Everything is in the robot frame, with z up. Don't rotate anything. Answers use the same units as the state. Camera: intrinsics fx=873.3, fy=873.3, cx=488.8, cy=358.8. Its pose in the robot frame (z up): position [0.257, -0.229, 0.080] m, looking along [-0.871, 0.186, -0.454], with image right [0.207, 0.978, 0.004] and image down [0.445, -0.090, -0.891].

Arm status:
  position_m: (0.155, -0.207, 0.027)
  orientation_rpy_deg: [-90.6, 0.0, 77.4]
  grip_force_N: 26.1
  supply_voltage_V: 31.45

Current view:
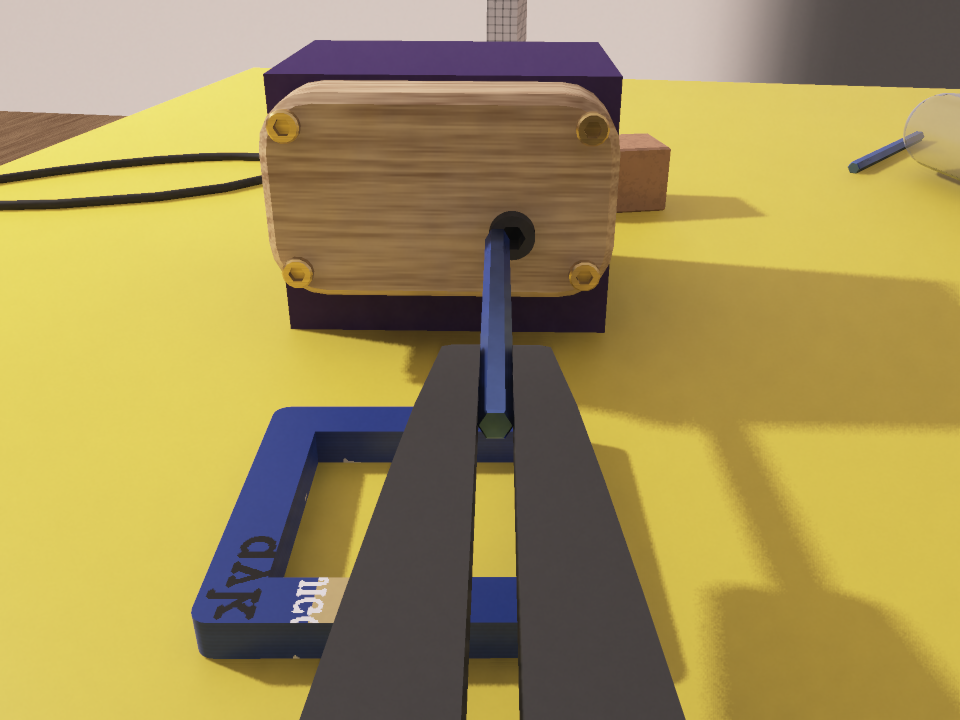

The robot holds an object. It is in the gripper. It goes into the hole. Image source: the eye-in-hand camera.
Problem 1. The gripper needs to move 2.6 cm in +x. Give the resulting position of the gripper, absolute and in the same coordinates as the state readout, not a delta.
(0.181, -0.207, 0.027)

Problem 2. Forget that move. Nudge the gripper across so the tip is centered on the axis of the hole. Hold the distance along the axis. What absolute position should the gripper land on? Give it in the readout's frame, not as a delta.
(0.156, -0.204, 0.027)
